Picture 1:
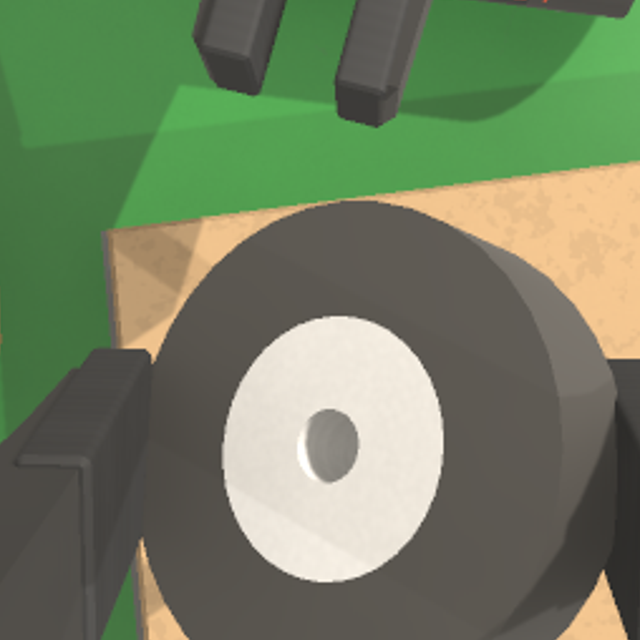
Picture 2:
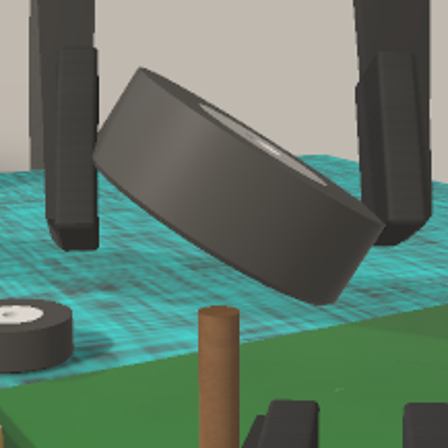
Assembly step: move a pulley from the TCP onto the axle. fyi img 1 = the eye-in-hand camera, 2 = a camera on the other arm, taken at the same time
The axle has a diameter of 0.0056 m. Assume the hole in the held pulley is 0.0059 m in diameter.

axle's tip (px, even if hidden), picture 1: (403, 393)
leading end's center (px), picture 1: (412, 457)
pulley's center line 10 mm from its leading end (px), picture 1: (352, 449)
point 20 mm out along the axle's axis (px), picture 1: (410, 374)
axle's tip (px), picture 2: (218, 311)
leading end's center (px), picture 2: (210, 227)
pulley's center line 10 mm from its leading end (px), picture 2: (249, 166)
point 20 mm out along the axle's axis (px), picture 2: (219, 164)
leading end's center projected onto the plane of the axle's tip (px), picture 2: (210, 299)
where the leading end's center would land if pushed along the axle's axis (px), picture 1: (408, 460)

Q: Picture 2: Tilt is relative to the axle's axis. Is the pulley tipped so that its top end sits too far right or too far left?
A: right

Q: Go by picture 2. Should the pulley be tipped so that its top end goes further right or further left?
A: left

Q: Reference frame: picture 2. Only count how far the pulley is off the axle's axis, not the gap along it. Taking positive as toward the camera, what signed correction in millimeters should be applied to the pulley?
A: +6.3 mm

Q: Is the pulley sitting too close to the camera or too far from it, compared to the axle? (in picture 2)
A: Too far

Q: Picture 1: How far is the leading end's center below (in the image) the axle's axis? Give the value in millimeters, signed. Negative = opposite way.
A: 6.4

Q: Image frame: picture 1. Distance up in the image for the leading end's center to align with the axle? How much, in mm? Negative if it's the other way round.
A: 6.4
